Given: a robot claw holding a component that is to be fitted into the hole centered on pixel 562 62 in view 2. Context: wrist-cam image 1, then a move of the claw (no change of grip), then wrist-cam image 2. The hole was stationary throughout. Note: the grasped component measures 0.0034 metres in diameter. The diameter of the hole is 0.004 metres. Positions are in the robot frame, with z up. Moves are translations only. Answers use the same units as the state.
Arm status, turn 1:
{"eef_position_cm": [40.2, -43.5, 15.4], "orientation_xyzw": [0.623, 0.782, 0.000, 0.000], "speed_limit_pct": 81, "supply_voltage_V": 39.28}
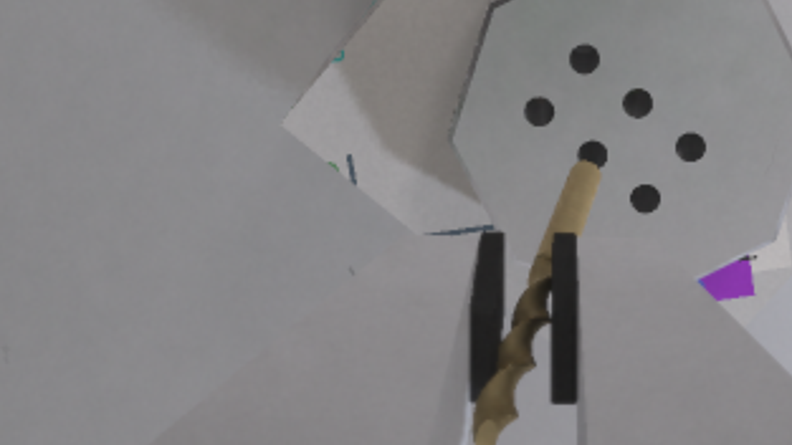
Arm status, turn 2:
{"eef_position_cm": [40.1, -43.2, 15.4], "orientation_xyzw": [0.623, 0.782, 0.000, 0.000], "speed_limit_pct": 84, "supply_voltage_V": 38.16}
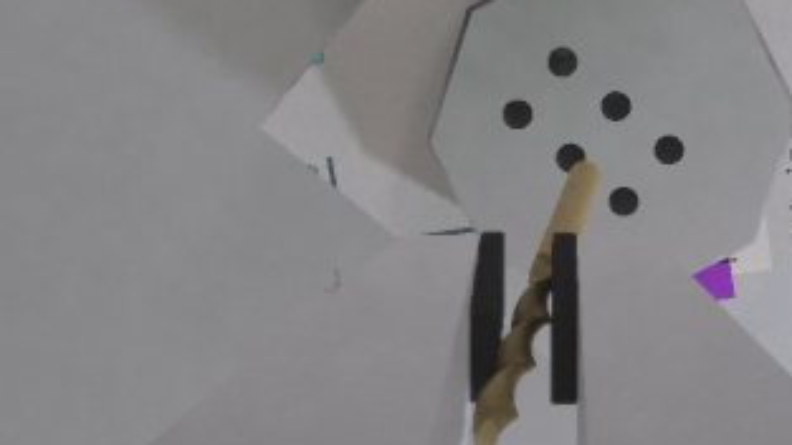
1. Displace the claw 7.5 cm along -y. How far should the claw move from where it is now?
[0.0, -7.5, 0.0]
